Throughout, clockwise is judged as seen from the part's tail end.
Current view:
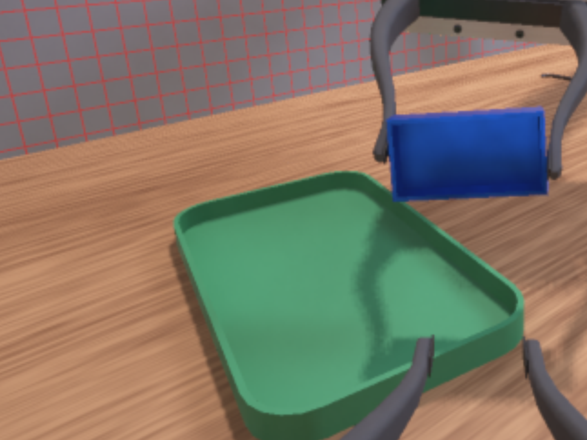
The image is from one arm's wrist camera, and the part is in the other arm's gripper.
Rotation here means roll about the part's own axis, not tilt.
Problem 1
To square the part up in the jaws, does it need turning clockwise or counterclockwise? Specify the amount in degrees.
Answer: Counterclockwise, 9°
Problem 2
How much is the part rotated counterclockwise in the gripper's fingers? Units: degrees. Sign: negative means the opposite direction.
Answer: -9
